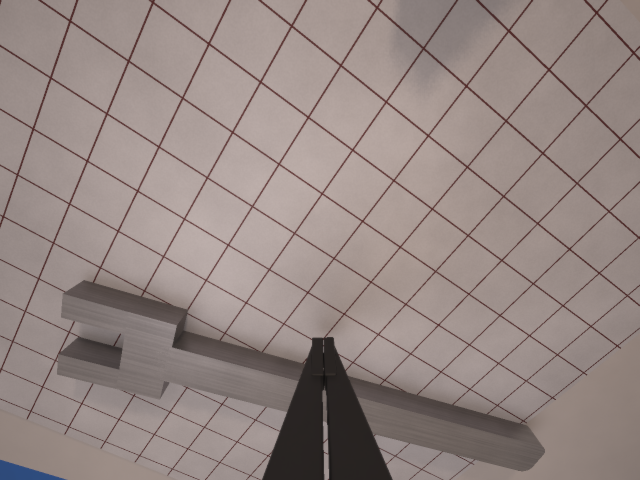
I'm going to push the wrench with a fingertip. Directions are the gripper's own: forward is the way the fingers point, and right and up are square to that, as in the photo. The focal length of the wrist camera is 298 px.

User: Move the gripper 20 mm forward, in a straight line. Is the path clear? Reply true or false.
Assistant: false

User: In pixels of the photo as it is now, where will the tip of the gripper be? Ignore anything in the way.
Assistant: (322, 322)

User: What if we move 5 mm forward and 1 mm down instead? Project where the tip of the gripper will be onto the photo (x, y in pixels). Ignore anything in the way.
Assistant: (322, 339)
